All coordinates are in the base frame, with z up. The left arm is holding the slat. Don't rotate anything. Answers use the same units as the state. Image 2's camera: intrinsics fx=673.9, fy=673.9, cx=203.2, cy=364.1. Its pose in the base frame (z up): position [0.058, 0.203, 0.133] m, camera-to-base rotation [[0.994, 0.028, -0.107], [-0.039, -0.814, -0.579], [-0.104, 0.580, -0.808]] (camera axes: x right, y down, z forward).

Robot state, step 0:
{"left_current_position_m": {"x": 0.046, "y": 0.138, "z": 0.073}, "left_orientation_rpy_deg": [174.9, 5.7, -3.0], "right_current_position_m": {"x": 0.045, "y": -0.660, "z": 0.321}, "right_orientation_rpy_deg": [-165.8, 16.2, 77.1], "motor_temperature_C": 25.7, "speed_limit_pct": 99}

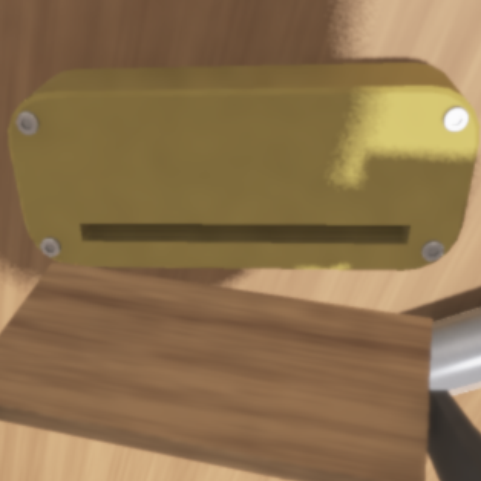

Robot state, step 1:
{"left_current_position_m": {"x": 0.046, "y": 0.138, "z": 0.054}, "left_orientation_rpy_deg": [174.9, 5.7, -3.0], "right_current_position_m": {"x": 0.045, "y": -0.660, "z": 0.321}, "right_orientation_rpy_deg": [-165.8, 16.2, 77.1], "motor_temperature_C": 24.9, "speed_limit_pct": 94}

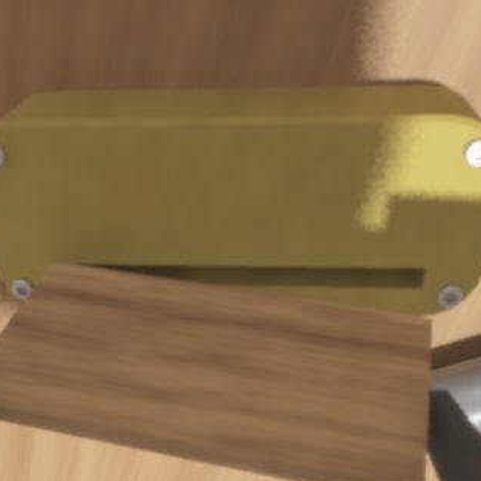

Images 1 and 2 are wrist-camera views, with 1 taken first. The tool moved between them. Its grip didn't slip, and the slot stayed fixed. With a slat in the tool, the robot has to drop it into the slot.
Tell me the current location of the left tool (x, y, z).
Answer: {"x": 0.046, "y": 0.138, "z": 0.054}
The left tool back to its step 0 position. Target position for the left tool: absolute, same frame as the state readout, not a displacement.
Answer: {"x": 0.046, "y": 0.138, "z": 0.073}
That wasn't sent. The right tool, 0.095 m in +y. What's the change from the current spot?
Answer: {"x": 0.000, "y": 0.095, "z": 0.000}
